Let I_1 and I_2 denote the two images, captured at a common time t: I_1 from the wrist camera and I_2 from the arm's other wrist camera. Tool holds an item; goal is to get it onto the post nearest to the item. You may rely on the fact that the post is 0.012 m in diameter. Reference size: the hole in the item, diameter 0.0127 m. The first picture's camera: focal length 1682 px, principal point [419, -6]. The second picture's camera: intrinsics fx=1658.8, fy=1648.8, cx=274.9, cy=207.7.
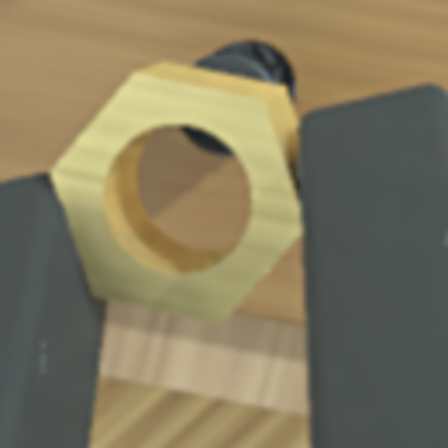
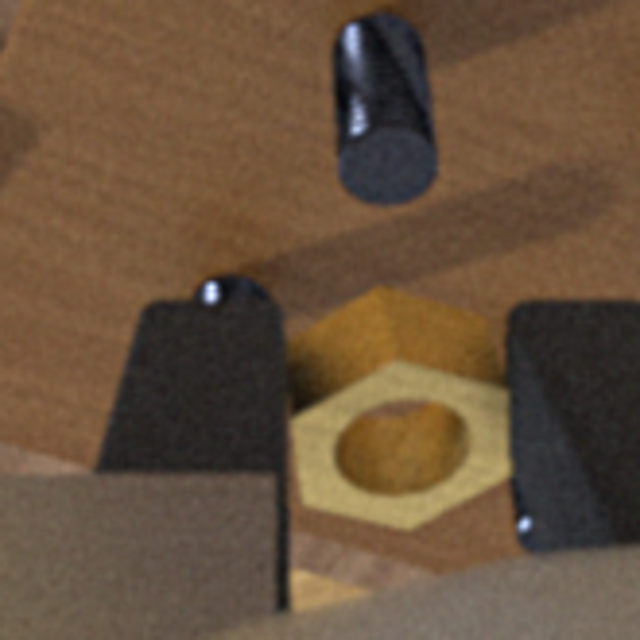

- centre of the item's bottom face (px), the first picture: [206, 179]
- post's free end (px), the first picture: [225, 105]
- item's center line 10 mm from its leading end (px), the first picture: [178, 198]
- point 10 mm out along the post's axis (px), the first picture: [213, 115]
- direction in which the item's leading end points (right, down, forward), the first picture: [0.11, -0.05, 0.99]
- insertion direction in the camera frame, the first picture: [0.01, -0.04, 1.00]
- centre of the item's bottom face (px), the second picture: [386, 371]
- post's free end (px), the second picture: [388, 169]
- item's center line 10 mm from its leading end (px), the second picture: [402, 447]
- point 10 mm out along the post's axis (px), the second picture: [393, 223]
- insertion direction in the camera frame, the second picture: [0.00, -0.61, 0.79]
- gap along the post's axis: 37 mm
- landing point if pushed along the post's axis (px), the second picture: [368, 145]
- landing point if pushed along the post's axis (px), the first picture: [252, 130]

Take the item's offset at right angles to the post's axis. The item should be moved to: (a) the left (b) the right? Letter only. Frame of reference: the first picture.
a

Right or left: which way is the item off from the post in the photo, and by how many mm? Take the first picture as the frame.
Right, 3 mm

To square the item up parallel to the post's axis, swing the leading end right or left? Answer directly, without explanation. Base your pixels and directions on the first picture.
left

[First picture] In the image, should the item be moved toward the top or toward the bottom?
Top

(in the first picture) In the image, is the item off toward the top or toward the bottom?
Bottom
